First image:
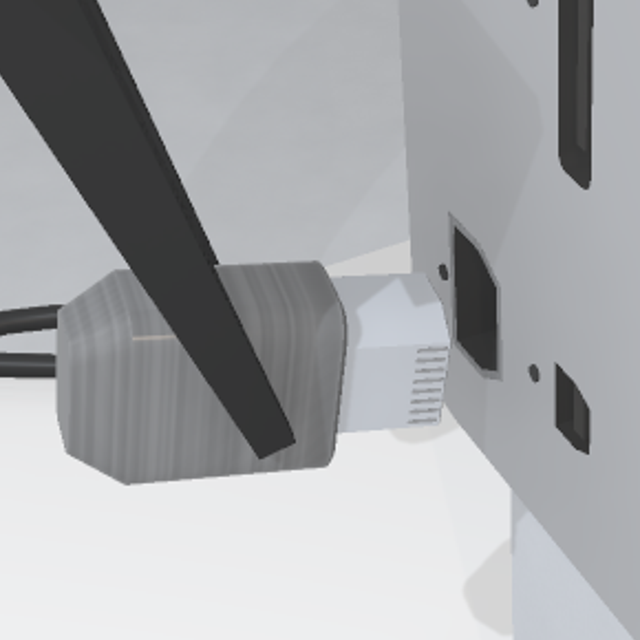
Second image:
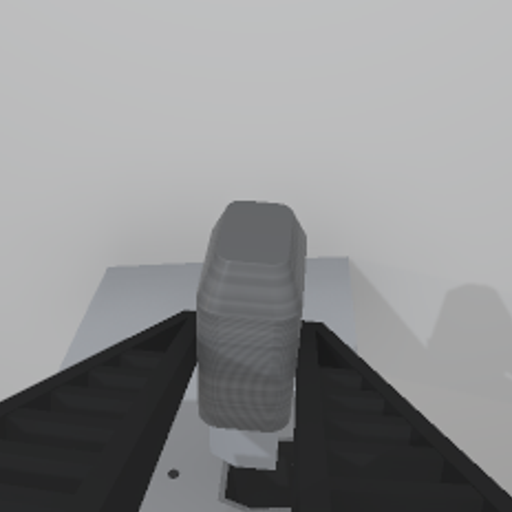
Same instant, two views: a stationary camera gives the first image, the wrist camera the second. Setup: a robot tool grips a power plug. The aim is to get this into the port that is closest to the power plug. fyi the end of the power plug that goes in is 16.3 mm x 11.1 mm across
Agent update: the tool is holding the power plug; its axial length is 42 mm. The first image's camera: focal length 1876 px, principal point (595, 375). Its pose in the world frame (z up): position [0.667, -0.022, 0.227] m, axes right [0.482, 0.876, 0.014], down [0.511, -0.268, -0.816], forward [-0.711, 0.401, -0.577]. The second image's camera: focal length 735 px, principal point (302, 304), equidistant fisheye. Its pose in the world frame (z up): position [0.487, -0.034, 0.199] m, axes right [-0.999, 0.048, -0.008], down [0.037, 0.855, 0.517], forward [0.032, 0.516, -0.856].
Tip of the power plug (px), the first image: (432, 357)
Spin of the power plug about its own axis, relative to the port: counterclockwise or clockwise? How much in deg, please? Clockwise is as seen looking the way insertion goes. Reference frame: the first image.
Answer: 2° clockwise
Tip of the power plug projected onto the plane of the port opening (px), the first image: (484, 342)
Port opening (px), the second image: (259, 473)
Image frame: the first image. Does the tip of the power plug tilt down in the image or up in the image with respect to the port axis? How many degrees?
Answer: 12° down
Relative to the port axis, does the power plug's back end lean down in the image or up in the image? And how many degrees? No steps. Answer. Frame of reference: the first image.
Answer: 12° up
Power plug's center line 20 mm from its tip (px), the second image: (250, 347)
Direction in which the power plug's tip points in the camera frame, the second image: [-0.08, 0.76, 0.64]
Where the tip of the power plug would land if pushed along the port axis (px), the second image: (250, 458)
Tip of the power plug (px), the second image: (246, 430)
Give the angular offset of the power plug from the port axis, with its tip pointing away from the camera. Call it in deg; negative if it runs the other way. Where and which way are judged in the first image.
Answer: -1
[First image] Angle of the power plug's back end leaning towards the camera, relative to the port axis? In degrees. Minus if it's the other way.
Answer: -1
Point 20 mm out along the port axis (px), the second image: (249, 382)
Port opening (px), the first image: (475, 306)
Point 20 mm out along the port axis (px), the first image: (316, 351)
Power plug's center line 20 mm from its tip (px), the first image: (261, 368)
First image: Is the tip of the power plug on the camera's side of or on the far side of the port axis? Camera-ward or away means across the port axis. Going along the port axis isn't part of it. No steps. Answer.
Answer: Far side
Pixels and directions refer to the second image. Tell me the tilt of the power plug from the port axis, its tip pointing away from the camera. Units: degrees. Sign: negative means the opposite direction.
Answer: 10
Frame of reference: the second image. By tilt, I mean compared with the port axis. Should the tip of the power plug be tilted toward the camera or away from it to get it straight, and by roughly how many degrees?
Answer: Toward the camera, 10°
